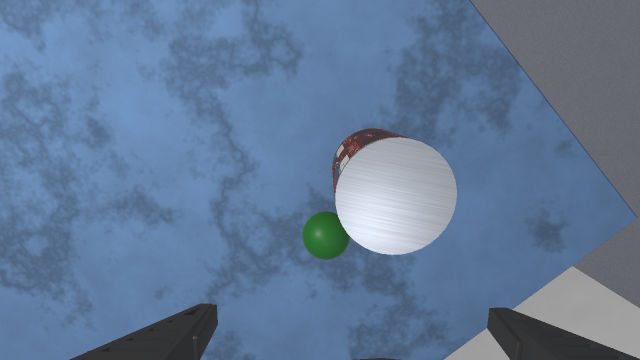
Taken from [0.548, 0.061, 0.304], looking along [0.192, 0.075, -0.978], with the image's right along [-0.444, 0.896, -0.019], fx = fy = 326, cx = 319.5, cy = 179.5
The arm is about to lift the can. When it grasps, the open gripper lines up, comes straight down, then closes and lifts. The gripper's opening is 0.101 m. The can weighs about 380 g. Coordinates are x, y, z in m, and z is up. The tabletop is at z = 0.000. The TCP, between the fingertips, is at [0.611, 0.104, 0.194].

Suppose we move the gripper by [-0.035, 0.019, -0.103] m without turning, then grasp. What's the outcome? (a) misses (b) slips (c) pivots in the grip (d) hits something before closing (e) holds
e

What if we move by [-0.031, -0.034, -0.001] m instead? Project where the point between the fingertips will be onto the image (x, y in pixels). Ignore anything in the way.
[307, 205]

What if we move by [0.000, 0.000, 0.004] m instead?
[352, 322]

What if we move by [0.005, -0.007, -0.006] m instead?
[328, 309]

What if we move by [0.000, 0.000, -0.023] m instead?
[347, 283]
